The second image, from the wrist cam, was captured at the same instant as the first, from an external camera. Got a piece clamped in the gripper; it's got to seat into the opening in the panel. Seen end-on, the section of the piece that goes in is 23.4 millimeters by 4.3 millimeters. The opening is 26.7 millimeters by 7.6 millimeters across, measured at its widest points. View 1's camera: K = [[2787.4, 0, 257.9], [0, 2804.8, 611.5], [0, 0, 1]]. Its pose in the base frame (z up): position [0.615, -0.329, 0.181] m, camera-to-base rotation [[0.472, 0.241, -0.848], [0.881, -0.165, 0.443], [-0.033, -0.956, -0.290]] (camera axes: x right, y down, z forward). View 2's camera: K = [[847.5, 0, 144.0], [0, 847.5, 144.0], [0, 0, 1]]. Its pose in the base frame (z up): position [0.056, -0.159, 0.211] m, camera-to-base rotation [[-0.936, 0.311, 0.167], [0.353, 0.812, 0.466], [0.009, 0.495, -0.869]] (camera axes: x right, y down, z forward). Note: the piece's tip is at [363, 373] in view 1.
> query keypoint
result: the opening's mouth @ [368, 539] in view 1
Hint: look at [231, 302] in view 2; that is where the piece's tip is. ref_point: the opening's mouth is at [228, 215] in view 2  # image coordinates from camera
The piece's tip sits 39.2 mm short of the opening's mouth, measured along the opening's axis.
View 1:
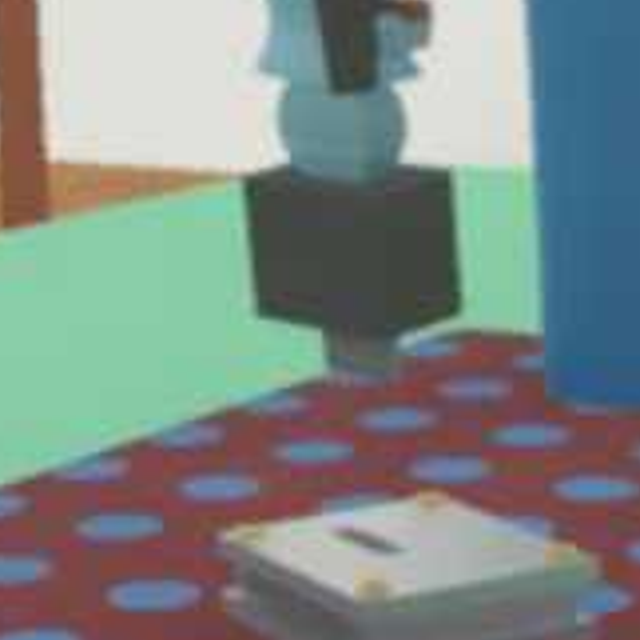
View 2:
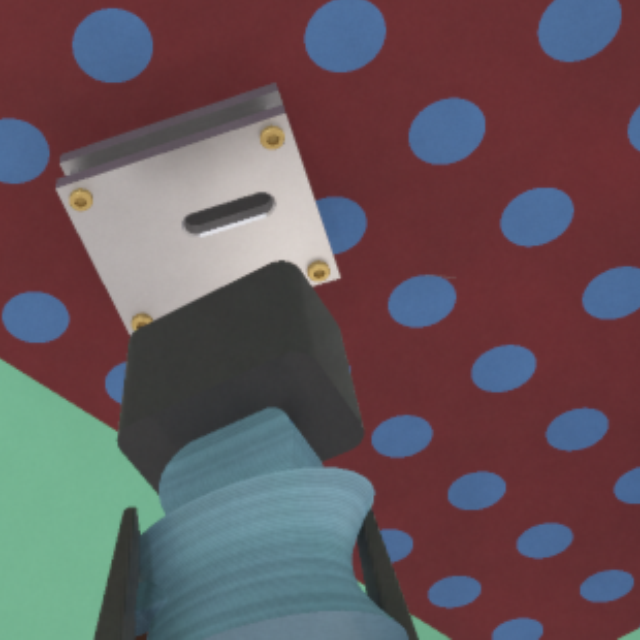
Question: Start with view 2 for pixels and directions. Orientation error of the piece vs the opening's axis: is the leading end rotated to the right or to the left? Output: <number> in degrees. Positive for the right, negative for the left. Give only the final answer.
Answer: 3
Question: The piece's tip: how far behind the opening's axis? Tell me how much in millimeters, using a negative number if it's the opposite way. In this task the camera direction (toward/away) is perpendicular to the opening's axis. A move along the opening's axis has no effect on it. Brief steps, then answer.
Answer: View 2: leading end at [231, 302], opening at [228, 215]
View 1: leading end at [363, 373], opening at [368, 539]
Let g be the gap along the axis, d the offset away from view 2's camera, and s the offset to the right in view 2
s ≈ -2.9 mm
In view 2 it looks 21.4 mm out along the axis: 0.57 g + 0.82 d + 0.01 s = 21.4
In view 1 it looks 36.9 mm out along the axis: 0.96 g + 0.09 d + 0.25 s = 36.9
Solving: g = 39.3 mm, d = -1.2 mm
Answer: -1.2
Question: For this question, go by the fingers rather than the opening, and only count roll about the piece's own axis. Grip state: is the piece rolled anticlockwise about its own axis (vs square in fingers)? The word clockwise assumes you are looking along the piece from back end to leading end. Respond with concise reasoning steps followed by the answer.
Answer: Across its leading end, its midline runs from [194, 321] to [270, 284]
Square in the fingers, that would run from [187, 304] to [275, 301]
So it's rolled about 28° anticlockwise
Answer: Yes
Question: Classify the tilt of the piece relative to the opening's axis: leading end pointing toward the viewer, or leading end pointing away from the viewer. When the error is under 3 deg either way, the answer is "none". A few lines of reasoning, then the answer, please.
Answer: If it were straight, the piece would be seen about 41° from end-on
It's seen about 36° from end-on
Its back end leans 41 - 36 = 5° toward the viewer, so its leading end points away from the viewer
Answer: Away
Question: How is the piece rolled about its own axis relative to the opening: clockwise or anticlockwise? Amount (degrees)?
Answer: 13 deg anticlockwise
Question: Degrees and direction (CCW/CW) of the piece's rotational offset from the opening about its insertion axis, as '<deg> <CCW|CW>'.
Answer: 13 CCW
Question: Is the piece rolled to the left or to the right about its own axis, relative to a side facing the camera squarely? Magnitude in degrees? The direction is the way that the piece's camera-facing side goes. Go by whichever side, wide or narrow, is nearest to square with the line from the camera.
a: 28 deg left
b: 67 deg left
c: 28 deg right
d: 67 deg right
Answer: a
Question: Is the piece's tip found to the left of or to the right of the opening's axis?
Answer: Left
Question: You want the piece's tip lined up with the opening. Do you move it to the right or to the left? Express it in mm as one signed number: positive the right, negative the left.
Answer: 2.9
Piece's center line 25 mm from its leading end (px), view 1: [353, 264]
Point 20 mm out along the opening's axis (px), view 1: [366, 454]
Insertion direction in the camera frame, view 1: [0.03, 0.96, 0.29]
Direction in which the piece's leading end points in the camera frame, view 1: [0.10, 0.93, 0.36]
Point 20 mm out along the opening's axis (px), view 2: [235, 257]
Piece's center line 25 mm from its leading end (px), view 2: [235, 370]
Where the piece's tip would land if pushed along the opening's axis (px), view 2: [218, 213]
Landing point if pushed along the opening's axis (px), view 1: [367, 543]
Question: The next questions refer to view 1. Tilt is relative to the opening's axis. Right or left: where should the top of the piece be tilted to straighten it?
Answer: right
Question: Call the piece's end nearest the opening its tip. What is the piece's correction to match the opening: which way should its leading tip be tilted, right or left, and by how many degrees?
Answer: Left, 4 degrees
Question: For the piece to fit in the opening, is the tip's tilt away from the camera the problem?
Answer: Yes
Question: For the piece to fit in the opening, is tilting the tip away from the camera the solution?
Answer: No
